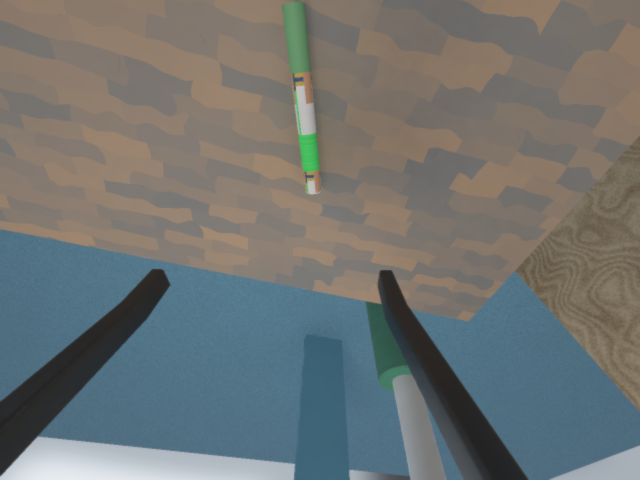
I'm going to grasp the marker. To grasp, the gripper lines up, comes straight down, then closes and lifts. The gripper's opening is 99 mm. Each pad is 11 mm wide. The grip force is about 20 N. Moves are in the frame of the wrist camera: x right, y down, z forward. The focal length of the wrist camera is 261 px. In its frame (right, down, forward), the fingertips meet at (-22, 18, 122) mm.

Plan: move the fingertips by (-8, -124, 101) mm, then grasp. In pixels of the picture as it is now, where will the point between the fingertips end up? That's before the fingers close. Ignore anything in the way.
(283, 115)

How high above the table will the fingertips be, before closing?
7 mm

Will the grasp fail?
No

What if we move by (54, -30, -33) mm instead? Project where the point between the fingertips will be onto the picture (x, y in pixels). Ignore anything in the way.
(413, 203)

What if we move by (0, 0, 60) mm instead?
(287, 265)

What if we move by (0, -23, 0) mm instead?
(271, 229)

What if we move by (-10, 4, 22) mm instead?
(261, 279)

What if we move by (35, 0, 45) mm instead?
(339, 268)

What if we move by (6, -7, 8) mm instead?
(286, 262)

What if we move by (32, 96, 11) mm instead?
(338, 463)
